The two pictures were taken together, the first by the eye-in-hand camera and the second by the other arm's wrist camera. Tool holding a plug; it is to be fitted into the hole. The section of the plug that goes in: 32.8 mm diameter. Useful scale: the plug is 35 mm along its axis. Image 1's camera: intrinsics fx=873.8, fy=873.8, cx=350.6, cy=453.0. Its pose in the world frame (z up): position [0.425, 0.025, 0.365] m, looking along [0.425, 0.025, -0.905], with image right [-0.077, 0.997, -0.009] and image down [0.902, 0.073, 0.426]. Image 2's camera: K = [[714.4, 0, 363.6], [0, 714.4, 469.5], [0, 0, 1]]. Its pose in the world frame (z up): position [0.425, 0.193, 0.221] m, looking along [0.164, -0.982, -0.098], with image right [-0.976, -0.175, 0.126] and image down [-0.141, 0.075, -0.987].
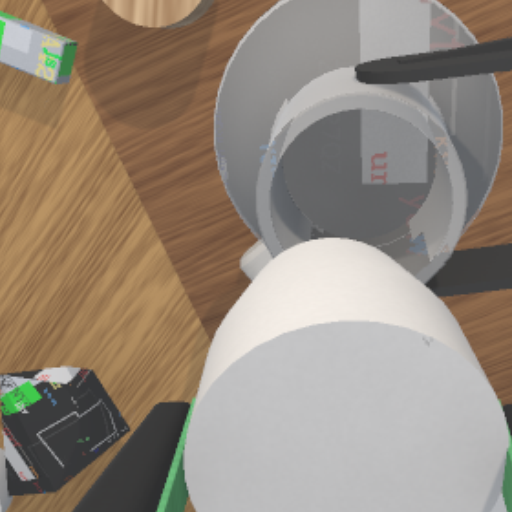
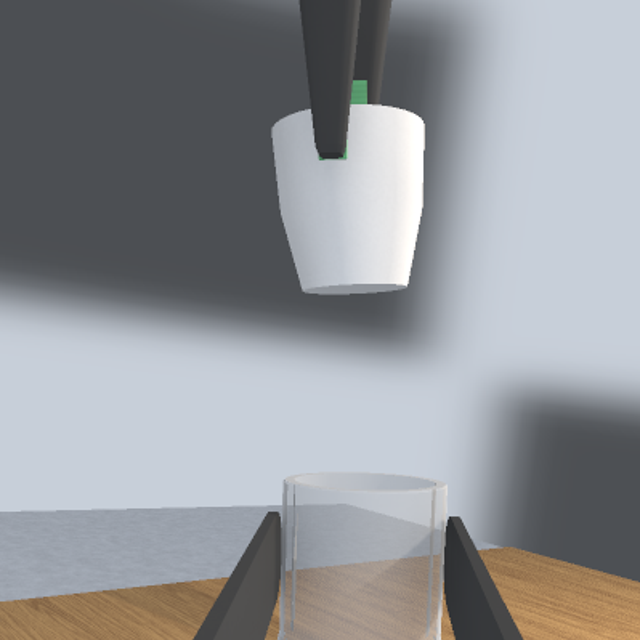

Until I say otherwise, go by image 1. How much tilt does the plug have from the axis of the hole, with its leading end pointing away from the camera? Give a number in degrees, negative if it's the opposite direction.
-4
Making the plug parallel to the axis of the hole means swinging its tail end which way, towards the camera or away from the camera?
Towards
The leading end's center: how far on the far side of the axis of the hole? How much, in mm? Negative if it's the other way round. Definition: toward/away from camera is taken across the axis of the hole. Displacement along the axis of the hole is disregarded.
4.5
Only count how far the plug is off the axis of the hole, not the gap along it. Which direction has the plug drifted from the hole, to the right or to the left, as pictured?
It has drifted to the left.
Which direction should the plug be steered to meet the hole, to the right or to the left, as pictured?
It should be steered to the right.
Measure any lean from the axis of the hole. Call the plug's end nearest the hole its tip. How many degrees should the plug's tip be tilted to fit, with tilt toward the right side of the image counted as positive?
4°
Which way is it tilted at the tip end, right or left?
left
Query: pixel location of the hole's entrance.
(361, 206)
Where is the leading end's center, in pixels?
(331, 322)
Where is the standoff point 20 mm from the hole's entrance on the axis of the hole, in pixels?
(362, 238)
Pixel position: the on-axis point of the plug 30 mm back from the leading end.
(345, 441)
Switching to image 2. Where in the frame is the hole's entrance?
(365, 480)
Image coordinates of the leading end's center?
(354, 289)
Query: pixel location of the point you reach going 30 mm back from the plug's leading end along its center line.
(349, 155)
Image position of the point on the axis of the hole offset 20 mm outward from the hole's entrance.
(368, 395)
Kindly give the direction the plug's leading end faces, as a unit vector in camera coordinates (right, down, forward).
[0.04, 0.99, 0.16]
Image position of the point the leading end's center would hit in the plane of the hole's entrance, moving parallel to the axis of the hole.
(348, 477)
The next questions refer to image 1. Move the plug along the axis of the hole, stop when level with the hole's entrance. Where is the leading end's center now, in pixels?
(335, 230)
